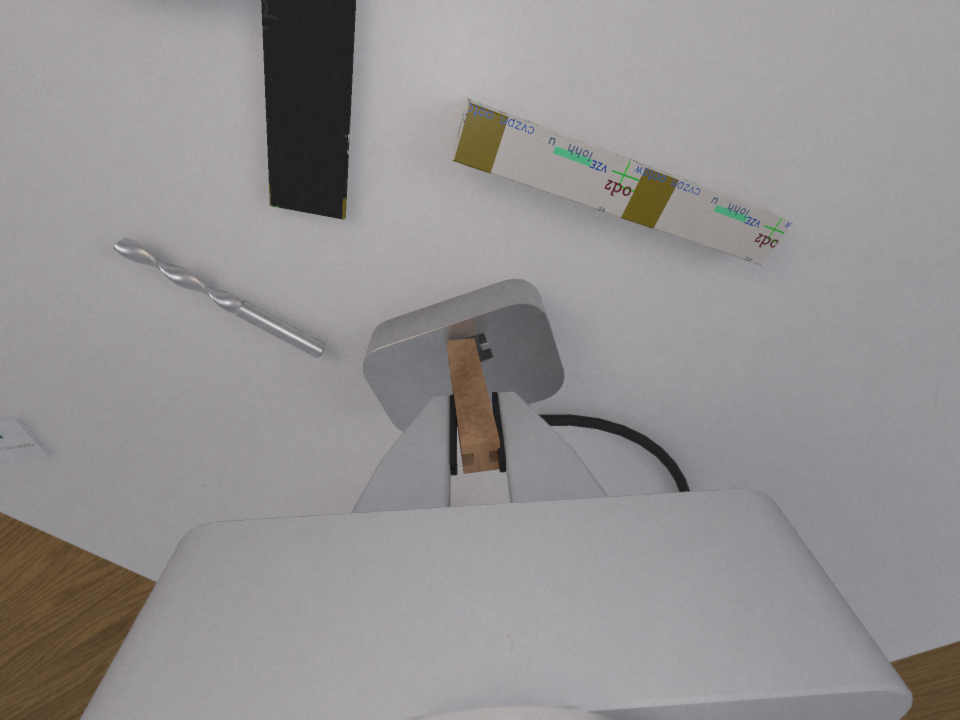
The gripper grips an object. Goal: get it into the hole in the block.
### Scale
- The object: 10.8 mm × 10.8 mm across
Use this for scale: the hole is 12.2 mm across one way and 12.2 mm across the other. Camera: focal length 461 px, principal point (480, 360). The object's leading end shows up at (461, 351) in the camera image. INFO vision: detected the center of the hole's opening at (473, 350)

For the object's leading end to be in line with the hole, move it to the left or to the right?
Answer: Right
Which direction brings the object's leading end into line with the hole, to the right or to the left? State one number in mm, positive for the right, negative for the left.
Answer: 5.0
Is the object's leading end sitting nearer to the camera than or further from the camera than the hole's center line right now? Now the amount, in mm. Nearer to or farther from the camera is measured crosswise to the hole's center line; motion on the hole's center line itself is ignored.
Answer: Nearer, 1.3 mm
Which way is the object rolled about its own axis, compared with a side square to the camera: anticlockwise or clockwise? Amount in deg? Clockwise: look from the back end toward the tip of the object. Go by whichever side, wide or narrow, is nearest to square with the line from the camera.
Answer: Clockwise, 6 degrees
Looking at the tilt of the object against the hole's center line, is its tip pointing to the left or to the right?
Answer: Left
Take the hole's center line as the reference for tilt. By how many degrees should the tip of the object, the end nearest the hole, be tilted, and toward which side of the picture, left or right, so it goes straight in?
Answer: 5° to the right
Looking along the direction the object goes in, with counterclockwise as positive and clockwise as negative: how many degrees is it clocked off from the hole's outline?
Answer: -17°
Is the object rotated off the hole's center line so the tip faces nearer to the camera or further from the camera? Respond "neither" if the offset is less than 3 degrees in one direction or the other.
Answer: neither
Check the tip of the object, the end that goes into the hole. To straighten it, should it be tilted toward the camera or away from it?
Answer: Toward the camera
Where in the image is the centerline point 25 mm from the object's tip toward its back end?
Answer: (468, 388)
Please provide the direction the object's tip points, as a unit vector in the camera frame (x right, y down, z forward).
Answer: [-0.13, -0.52, 0.84]
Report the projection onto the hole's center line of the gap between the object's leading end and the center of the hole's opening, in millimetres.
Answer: 2.2 mm
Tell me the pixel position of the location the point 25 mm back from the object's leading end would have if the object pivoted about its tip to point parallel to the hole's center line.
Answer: (462, 390)
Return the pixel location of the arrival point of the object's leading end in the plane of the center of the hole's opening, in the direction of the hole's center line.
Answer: (461, 348)
